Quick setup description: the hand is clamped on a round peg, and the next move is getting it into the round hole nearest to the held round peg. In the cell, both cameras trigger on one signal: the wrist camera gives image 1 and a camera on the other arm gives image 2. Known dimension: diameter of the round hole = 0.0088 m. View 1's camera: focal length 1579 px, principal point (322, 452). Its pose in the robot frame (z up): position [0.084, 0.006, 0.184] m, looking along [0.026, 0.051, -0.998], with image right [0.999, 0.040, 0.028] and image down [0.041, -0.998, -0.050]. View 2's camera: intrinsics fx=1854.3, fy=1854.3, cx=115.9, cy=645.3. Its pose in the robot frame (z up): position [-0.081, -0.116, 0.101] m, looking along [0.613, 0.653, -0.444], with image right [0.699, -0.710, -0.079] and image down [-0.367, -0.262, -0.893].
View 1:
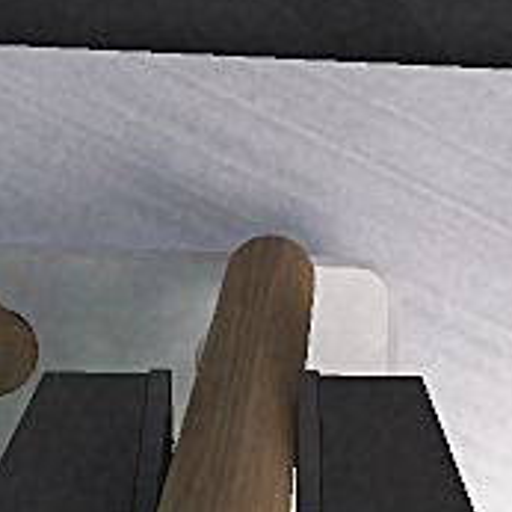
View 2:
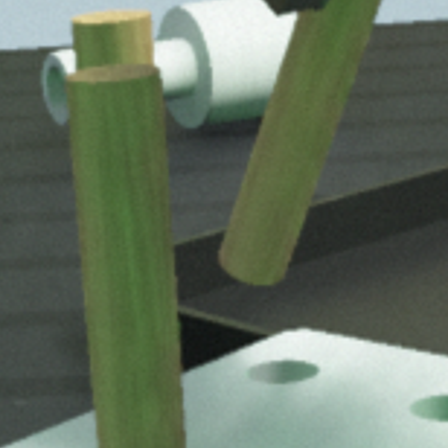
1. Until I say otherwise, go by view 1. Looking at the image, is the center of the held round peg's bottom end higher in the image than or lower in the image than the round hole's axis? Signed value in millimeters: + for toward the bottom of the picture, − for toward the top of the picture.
-6

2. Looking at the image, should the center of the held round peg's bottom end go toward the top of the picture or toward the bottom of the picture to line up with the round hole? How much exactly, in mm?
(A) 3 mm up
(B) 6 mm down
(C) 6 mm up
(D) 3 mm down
B

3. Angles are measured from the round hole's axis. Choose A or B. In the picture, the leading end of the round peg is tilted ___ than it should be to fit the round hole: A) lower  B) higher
B

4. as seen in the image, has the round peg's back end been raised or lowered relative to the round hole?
it's been lowered.
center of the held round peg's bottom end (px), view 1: (270, 278)
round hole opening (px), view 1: (240, 362)
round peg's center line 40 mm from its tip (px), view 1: (235, 459)
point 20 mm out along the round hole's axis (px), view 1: (234, 337)
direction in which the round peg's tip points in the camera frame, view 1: [0.03, -0.40, 0.91]
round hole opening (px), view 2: (282, 371)
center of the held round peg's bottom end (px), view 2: (251, 263)
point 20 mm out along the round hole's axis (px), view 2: (275, 203)
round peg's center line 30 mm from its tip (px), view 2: (328, 37)
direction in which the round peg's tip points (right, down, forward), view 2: [-0.22, 0.67, 0.71]
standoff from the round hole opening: 11 mm
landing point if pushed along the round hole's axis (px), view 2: (256, 356)
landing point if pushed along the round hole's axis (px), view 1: (271, 297)
